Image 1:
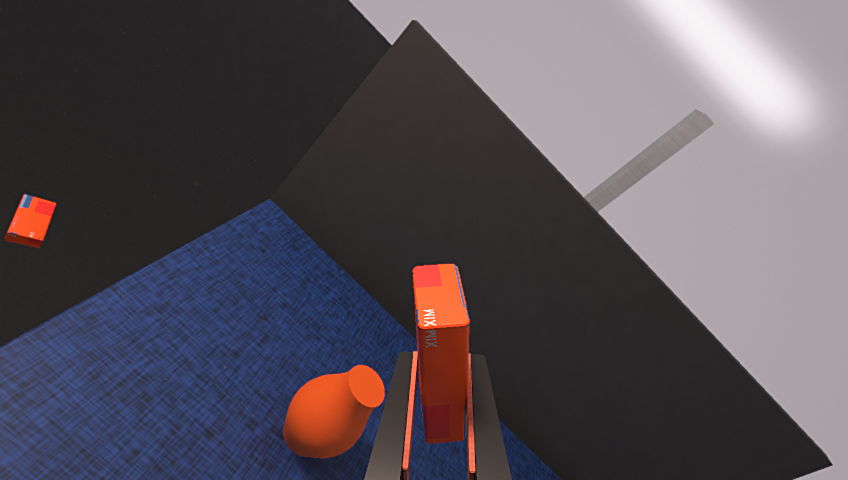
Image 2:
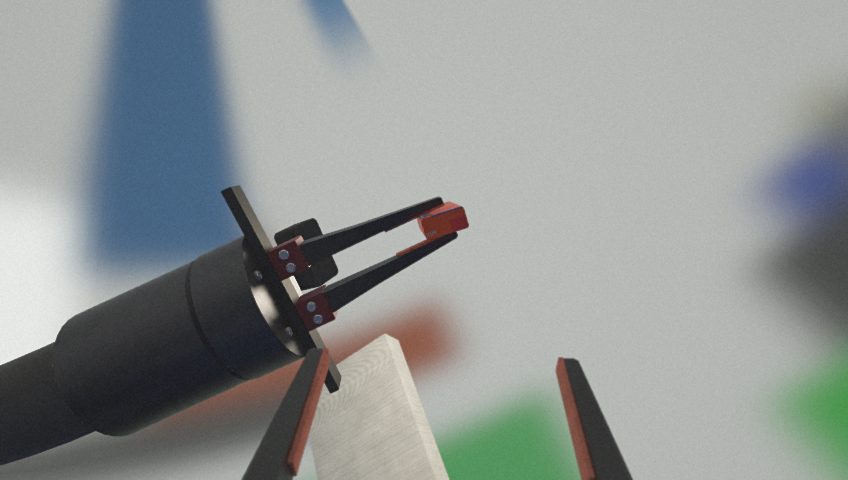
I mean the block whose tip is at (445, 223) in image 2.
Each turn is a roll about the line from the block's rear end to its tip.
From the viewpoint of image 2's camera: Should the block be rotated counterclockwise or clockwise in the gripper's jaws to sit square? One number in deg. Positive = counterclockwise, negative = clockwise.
7
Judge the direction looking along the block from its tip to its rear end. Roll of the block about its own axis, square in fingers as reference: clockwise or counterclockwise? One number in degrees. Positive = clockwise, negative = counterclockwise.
7
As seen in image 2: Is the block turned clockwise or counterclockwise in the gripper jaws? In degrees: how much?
Clockwise, 7°
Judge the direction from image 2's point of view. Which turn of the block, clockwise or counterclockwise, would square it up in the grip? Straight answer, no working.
Counterclockwise
